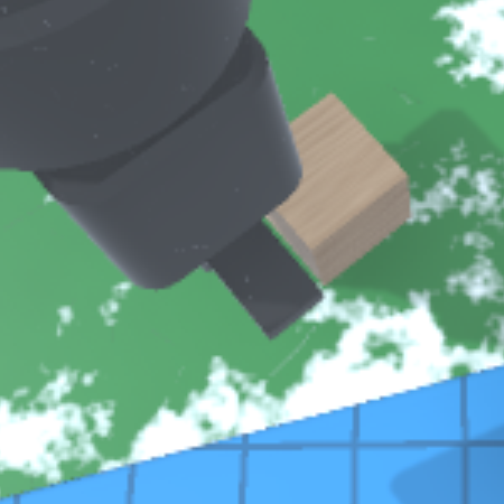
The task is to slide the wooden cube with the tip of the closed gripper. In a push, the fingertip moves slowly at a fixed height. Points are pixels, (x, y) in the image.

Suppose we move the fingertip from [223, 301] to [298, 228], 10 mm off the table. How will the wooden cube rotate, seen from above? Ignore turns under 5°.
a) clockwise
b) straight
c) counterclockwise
b
